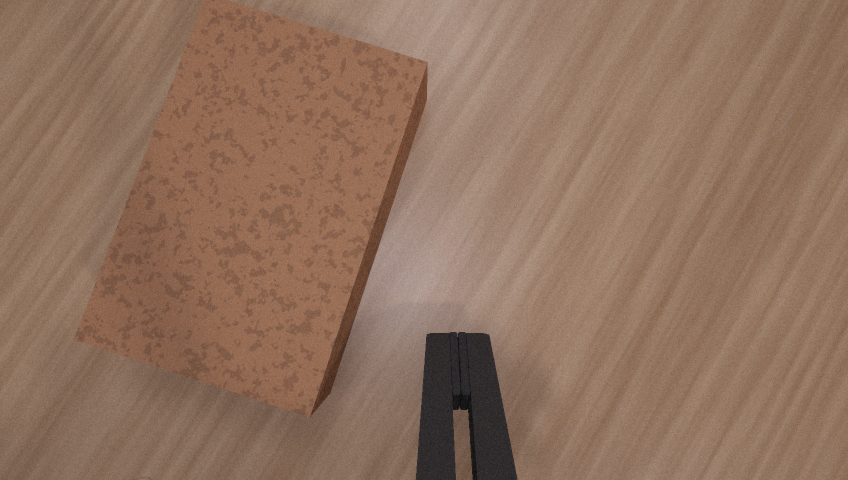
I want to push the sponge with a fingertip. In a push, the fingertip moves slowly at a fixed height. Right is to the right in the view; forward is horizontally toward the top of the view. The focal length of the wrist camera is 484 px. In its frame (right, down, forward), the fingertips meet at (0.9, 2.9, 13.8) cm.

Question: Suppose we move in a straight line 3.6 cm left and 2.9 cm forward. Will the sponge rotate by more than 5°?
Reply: No.
